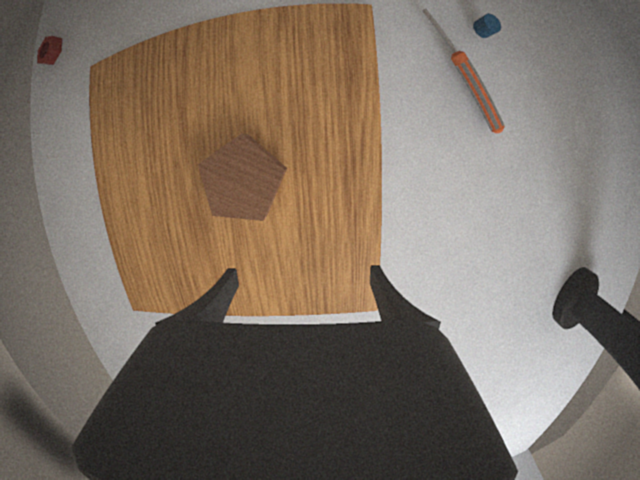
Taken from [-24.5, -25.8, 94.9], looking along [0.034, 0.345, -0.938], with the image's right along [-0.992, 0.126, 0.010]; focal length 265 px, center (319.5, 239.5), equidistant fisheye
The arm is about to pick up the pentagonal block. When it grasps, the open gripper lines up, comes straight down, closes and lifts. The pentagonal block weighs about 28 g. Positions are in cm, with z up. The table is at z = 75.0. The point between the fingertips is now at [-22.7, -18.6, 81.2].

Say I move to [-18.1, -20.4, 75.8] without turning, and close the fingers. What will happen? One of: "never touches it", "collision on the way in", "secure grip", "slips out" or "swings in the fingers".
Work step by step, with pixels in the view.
Open fingertips: [199, 231] and [295, 228]
Their height above the table: 0.8 cm
Way in: clear.
Between the pads: nothing. They close 0.2 cm to the side of it.
Answer: never touches it

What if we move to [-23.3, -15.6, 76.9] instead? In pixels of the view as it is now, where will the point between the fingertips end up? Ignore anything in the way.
[319, 283]

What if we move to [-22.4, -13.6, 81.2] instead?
[310, 340]

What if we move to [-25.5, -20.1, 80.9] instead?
[347, 245]

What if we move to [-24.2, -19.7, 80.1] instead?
[326, 248]
